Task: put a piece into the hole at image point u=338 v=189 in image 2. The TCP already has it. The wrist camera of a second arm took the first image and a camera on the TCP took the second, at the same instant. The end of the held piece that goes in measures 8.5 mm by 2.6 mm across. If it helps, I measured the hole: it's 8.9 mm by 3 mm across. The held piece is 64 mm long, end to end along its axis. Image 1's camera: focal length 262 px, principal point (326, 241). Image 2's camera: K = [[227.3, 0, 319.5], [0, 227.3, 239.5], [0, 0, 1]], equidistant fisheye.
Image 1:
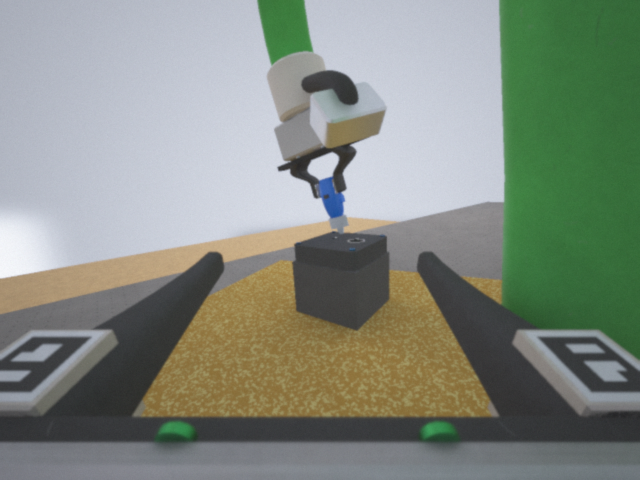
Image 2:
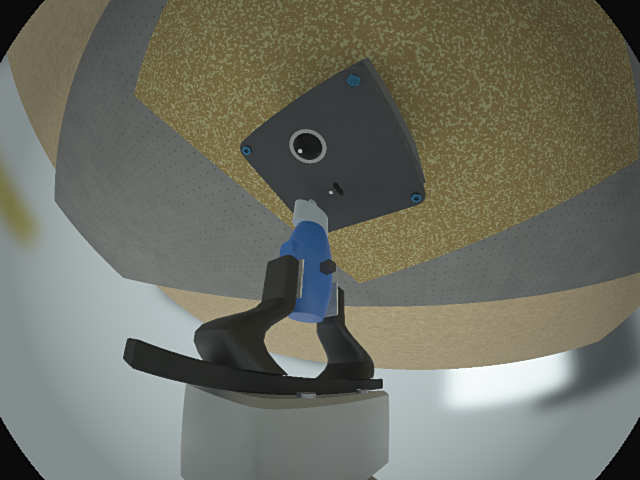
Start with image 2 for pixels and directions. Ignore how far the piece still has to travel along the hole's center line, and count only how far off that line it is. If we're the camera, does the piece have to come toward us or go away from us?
toward us

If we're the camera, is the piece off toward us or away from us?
away from us

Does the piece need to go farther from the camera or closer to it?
Closer to the camera, by 12.0 mm.

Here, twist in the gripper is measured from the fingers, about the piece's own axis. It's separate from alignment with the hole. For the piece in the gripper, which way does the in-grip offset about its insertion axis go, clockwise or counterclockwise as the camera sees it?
counterclockwise

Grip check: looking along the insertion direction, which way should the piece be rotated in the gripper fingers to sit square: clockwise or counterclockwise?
Clockwise

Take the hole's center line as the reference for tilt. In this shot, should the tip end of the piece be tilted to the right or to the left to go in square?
It should be tilted to the right.

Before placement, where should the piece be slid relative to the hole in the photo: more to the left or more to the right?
It should be slid more to the right.

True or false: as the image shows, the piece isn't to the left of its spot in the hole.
False

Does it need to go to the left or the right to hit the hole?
right

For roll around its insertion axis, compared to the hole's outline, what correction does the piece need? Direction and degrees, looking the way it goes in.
Clockwise 8°

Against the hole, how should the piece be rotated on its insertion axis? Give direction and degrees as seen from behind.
Clockwise 8°

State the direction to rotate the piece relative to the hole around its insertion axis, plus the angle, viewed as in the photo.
clockwise, 8°

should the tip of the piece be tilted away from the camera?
yes

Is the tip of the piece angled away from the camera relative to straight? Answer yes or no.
no

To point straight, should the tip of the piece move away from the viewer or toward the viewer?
away
